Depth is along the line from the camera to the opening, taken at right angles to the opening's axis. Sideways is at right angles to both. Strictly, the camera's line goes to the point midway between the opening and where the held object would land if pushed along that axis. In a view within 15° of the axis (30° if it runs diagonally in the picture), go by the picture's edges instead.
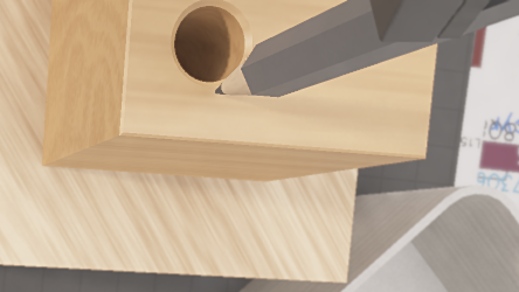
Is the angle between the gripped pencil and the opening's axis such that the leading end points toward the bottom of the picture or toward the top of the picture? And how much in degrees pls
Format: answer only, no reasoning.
0°

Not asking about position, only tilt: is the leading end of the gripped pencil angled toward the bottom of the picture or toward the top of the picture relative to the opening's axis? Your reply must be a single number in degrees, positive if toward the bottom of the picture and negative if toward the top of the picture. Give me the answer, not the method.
0

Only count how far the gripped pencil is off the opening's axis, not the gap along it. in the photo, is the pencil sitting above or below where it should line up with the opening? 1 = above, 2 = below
2

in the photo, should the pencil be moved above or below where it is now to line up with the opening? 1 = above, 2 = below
1

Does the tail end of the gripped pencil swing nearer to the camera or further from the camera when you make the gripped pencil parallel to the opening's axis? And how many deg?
0°

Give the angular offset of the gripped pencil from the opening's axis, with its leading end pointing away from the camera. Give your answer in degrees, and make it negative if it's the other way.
0
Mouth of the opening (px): (212, 43)
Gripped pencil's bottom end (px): (217, 91)
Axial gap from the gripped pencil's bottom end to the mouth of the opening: 1 mm
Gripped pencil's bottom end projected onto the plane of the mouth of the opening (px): (214, 92)
